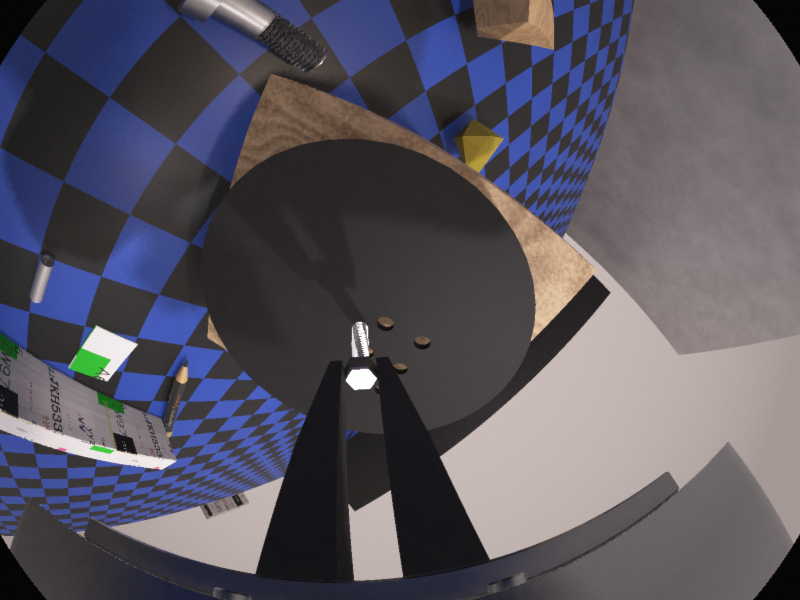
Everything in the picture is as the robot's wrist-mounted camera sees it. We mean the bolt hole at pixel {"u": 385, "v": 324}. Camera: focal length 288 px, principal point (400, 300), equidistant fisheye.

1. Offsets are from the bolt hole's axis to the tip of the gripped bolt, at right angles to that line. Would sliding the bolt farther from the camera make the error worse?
Yes
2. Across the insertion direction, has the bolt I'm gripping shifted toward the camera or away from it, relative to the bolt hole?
It has shifted away from the camera.
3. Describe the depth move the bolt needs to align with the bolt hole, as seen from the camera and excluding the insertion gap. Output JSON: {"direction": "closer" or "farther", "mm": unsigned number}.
{"direction": "closer", "mm": 3.3}
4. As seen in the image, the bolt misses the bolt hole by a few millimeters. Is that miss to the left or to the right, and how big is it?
To the left, 8.9 mm
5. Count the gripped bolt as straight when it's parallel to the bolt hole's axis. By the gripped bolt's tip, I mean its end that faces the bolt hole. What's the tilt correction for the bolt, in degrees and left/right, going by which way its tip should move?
12° right
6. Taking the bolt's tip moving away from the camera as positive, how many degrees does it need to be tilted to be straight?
-8°
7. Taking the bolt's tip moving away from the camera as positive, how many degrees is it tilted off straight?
8°
